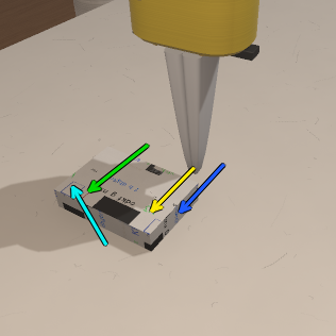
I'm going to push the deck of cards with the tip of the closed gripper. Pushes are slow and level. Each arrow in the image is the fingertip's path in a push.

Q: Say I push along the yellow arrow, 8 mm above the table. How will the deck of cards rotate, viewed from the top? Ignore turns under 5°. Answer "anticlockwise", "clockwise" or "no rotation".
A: clockwise
